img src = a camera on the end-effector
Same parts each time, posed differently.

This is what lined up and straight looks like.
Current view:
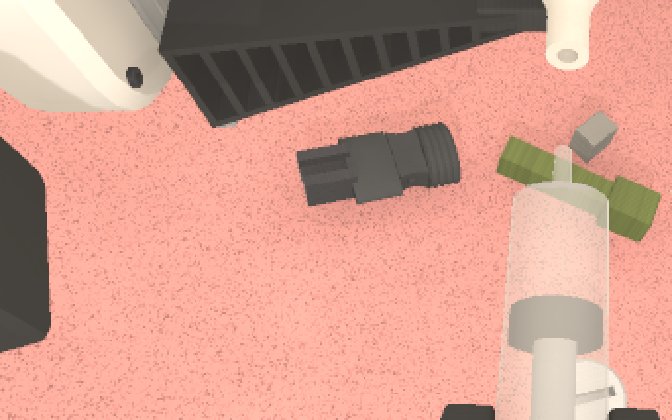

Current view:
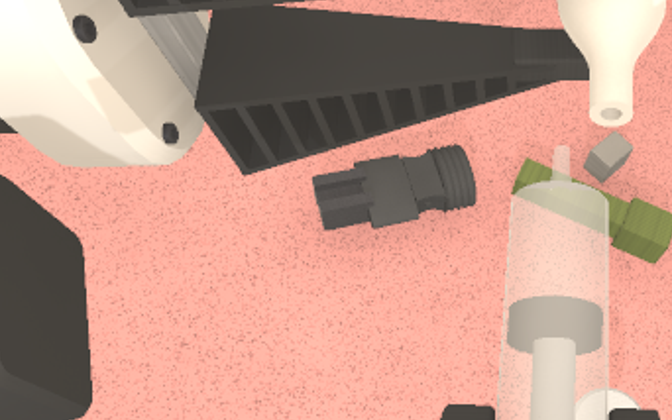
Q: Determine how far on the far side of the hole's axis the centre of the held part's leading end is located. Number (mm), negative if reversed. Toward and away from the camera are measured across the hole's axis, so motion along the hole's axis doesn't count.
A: -3.6

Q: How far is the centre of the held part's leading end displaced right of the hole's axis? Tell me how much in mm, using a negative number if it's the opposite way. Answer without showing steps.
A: -10.3

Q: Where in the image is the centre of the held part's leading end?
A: x=562, y=149

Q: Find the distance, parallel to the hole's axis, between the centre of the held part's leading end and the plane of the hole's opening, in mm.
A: 11.8 mm
